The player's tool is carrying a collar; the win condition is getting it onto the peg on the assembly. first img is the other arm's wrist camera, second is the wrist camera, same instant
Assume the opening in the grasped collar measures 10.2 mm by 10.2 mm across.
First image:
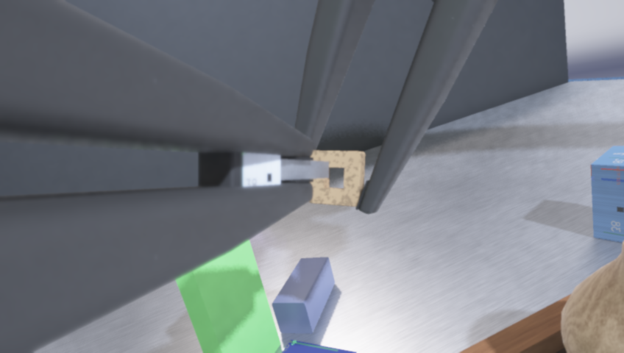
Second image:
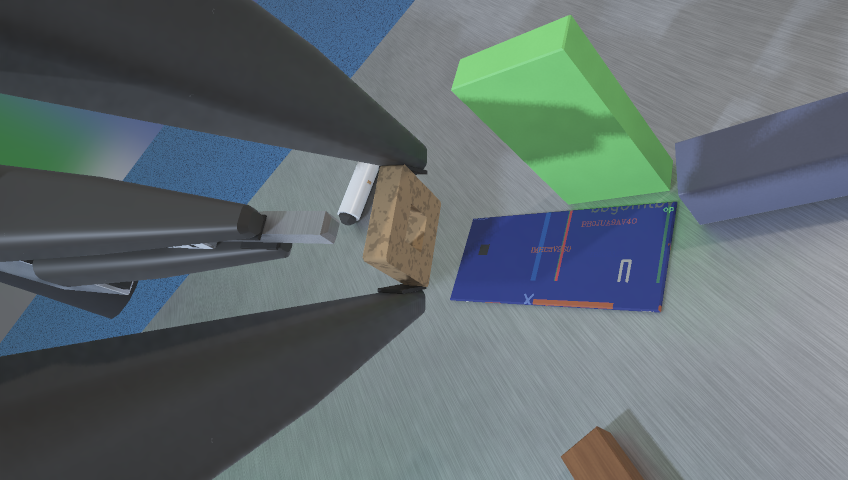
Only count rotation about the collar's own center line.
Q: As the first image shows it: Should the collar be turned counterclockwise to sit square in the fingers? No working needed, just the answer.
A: no
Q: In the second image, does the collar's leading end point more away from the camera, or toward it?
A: away
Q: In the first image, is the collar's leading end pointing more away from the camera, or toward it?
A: toward
